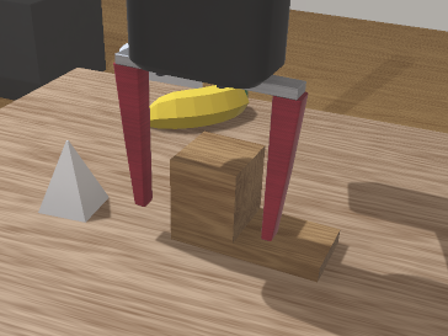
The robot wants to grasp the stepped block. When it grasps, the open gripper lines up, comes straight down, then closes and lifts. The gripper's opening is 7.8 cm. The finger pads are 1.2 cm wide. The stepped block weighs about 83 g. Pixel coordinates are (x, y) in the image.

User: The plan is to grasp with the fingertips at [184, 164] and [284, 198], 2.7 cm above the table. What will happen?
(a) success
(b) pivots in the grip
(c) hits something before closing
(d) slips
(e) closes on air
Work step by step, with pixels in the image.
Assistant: Way in: clear.
The fingers overlap it by 3.0 cm from their tips.
Width at the pads: 4.3 cm
Once gripped, the pads press on it head-on.
Weight: about 83 g
Center of mass: [231, 202], 2.2 cm horizontally from the middle of where it's gripped
The pads can hold that.
Answer: a
